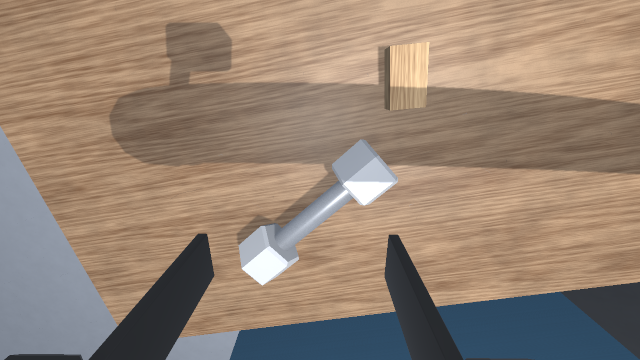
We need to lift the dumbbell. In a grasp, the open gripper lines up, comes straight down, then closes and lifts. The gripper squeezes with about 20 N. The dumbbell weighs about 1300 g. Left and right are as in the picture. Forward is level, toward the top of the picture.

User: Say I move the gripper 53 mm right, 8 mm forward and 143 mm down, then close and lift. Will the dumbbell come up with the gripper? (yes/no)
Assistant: no

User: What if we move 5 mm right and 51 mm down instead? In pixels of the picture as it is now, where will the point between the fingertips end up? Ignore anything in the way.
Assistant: (313, 204)

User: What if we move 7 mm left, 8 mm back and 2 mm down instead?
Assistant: (282, 267)
